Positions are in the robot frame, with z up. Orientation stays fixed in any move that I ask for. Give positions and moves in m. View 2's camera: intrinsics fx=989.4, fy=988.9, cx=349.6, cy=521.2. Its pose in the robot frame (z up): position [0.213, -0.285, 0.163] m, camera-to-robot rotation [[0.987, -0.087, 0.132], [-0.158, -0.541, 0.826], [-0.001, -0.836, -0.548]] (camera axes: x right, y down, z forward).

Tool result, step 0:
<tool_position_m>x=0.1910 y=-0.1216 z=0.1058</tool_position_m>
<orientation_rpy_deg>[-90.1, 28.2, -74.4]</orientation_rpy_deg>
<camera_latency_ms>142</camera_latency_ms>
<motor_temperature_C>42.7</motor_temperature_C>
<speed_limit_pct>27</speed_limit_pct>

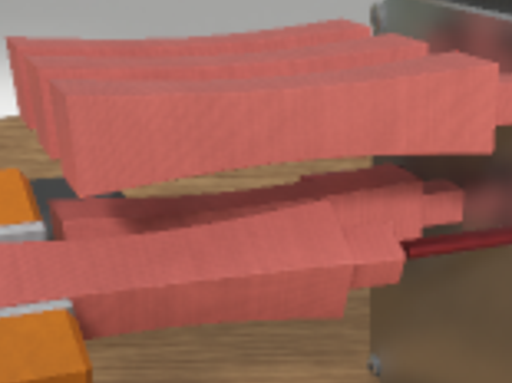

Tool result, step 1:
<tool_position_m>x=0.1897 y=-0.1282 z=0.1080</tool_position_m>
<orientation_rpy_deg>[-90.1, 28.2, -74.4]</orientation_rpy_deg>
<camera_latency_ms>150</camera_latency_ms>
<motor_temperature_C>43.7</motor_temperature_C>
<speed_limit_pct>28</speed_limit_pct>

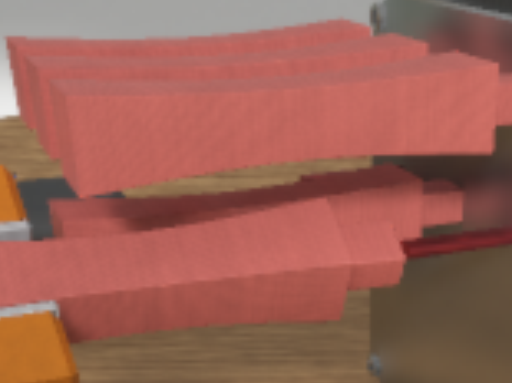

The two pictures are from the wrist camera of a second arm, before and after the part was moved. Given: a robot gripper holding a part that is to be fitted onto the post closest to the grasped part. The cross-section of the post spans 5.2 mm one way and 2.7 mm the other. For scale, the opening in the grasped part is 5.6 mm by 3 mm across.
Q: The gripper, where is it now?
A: x=0.1897 y=-0.1282 z=0.1080
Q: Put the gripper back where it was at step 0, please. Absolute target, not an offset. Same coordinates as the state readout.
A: x=0.1910 y=-0.1216 z=0.1058
